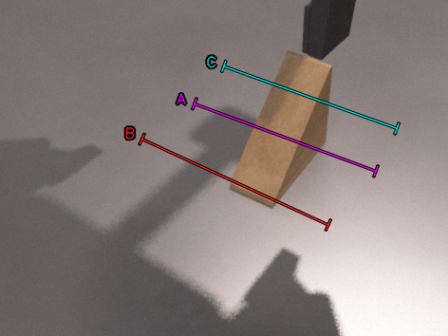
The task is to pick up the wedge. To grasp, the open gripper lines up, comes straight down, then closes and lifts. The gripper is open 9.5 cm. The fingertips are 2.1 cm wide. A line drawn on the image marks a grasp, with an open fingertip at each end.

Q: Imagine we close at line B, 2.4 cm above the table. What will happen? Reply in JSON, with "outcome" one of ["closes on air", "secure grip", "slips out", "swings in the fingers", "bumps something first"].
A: {"outcome": "closes on air"}
